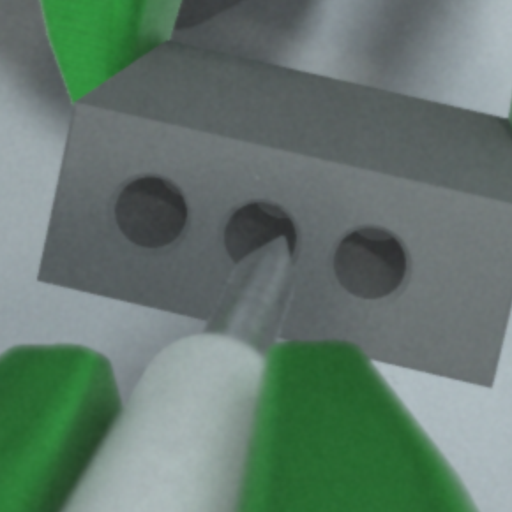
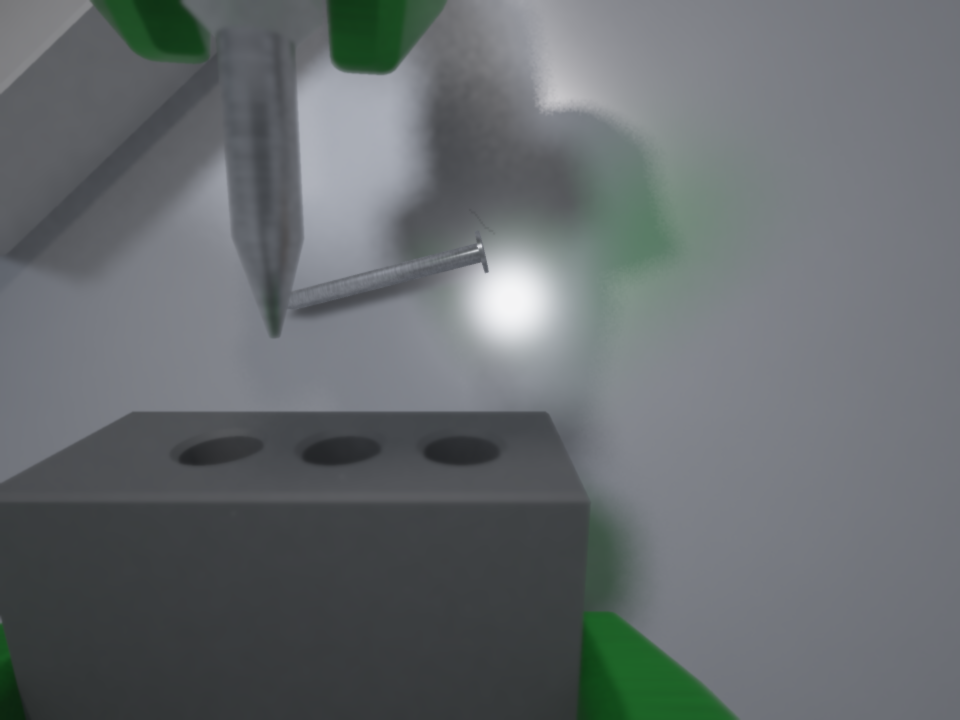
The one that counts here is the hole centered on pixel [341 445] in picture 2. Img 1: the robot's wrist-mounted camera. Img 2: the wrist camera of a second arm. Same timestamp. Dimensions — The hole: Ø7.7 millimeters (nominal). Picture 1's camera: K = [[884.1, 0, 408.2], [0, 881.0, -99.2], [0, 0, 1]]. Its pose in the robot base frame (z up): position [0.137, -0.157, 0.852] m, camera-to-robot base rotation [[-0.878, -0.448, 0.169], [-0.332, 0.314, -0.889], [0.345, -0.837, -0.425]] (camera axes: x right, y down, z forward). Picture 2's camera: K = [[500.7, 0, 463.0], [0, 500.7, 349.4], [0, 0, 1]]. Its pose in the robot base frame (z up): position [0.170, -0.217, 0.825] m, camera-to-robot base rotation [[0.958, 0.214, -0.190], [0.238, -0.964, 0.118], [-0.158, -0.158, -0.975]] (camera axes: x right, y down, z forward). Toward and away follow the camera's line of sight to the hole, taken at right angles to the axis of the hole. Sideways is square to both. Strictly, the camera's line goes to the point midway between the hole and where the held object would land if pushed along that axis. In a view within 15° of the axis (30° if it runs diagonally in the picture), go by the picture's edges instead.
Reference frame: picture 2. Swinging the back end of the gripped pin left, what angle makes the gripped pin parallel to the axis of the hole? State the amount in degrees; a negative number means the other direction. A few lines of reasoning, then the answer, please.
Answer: Tip at [274, 336]
20 mm back along its center line: [258, 68]
If it were straight, that would be at [250, 66]
The difference has a component of 6.9 px right
At about 14.84 px/mm, that's 6.9 / 14.84 = 0.5 mm
Its back end leans asin(0.5 / 20) = 1° that way, so its tip points left
So: 1
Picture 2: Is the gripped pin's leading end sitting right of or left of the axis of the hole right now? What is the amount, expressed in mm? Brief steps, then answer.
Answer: Tip at [274, 336], hole at [341, 445]
Gap along the axis ≈ 12.3 mm
Pushed straight in, it lands at [287, 475]
Its miss has a component of 56.6 px left
Scale that way ≈ 11.22 px/mm
Offset = 56.6 / 11.22 = 5.0 mm
So: Left, 5.0 mm
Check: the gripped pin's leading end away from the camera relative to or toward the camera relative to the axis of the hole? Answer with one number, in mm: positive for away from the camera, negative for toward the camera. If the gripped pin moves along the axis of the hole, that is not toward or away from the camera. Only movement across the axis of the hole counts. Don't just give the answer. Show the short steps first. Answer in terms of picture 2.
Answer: Picture 2: tip at [274, 336], hole at [341, 445]
Picture 1: tip at [281, 240], hole at [258, 240]
Let g be the gap along the axis, d the offset away from picture 2's camera, and s the offset to the right in picture 2
s ≈ -5.0 mm
In picture 2 it looks 9.2 mm out along the axis: 0.92 g + 0.4 d + 0.02 s = 9.2
In picture 1 it looks -0.8 mm out along the axis: 0.43 g + 0.78 d + 0.44 s = -0.8
Solving: g = 12.3 mm, d = -5.0 mm
So: -5.0
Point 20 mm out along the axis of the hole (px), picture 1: [211, 343]
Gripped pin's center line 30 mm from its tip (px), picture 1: [180, 473]
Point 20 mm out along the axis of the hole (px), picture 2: [329, 239]
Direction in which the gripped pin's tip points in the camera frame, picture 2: [-0.02, 0.98, 0.21]
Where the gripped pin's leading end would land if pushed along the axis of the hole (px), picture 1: [302, 190]
